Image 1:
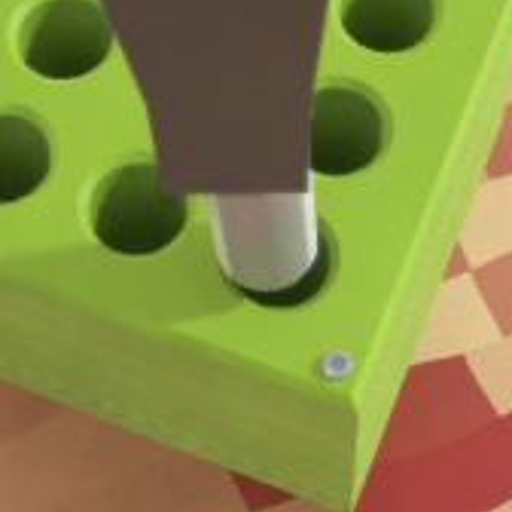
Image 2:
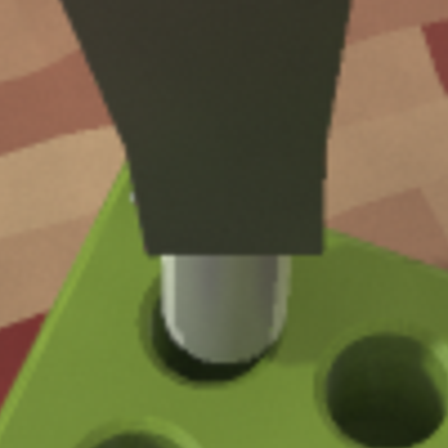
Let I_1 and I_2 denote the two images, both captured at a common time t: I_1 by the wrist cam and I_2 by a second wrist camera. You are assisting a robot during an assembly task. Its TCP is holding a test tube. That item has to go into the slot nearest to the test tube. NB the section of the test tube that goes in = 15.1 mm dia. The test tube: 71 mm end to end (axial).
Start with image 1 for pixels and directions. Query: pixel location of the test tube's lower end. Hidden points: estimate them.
[267, 246]
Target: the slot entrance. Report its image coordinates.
[279, 256]
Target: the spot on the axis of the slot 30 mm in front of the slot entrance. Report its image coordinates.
[275, 169]
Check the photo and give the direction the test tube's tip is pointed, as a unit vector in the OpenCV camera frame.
[0.06, 0.45, 0.89]
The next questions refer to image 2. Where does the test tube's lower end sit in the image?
[224, 309]
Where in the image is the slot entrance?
[211, 321]
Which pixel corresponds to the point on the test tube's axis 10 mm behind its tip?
[226, 276]
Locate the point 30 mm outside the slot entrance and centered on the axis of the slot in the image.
[204, 214]
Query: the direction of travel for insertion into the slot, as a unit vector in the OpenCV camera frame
[0.00, 0.44, 0.90]
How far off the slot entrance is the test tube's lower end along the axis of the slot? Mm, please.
3.8 mm
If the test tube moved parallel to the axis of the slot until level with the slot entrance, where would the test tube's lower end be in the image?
[225, 321]
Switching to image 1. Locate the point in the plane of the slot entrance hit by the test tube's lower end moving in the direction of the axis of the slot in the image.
[267, 256]
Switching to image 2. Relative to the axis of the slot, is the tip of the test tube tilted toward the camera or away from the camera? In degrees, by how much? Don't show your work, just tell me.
Away, 0.7 deg
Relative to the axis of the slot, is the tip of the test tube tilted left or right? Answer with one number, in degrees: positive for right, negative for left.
-2.1
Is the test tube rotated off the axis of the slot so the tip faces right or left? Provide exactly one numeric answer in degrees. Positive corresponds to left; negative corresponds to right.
2.1
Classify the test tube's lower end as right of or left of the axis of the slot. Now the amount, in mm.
Right, 1.7 mm
